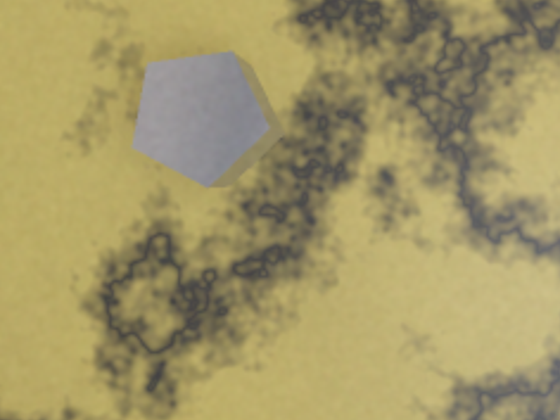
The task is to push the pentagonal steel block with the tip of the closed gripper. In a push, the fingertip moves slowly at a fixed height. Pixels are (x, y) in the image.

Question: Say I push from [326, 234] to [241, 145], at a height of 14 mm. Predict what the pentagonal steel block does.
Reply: It slides along with almost no turn.
